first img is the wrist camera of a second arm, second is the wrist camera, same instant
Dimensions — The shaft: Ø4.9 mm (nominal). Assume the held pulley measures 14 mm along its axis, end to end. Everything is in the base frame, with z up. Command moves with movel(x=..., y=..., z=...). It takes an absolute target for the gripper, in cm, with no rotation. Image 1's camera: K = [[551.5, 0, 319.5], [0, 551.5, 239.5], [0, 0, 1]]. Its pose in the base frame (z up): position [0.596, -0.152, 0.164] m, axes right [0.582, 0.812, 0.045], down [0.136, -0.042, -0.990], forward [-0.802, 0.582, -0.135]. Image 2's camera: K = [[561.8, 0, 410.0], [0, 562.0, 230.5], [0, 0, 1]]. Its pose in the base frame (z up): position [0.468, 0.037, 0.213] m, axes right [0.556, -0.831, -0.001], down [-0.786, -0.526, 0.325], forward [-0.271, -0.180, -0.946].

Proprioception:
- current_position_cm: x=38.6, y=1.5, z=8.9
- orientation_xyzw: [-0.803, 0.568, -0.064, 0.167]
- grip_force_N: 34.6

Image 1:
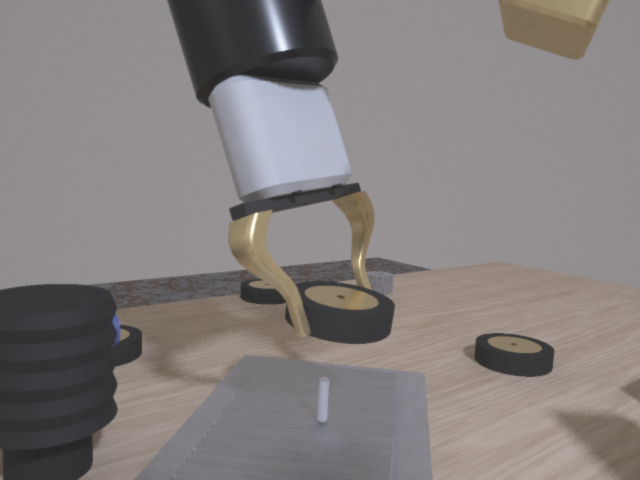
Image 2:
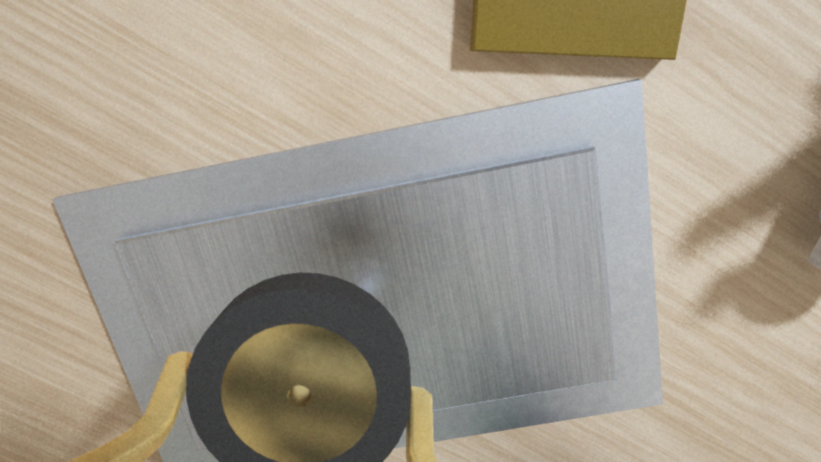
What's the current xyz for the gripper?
x=38.6, y=1.5, z=8.9
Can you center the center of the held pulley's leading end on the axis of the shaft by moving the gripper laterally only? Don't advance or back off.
movel(x=39.0, y=0.5, z=8.9)
